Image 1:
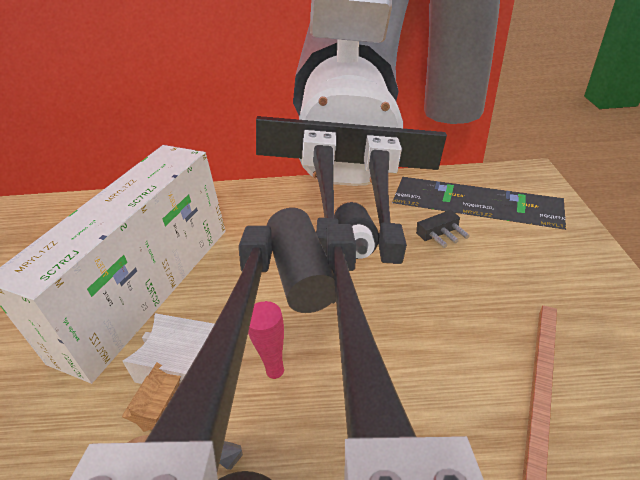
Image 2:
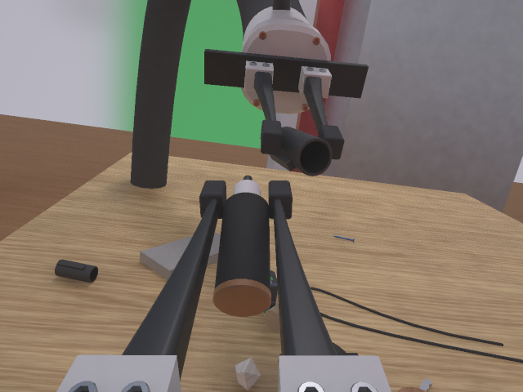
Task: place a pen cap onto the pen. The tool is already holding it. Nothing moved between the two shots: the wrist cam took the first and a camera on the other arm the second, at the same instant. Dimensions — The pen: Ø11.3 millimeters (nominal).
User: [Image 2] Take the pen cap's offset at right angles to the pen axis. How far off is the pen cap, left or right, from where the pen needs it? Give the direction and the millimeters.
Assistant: 27.2 mm right
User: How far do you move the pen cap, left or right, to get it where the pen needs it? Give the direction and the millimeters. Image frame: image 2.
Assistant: 27.2 mm left
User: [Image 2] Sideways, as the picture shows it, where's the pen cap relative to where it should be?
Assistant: Too far right
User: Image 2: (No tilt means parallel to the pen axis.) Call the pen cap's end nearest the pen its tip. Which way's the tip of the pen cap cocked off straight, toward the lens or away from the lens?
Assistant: Toward
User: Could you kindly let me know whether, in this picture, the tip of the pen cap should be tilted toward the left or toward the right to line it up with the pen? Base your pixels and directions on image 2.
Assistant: The tip should be tilted toward the left.
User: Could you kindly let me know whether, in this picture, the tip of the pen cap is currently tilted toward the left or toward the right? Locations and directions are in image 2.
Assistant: The tip is tilted toward the right.
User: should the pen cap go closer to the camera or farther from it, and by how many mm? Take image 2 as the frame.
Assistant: farther from the camera, 5.4 mm
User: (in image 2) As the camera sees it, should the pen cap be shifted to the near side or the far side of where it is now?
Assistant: the far side
